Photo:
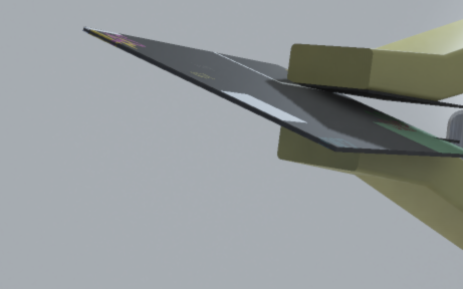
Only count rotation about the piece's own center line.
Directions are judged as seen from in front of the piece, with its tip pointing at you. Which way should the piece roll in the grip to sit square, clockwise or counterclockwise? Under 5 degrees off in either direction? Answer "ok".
counterclockwise
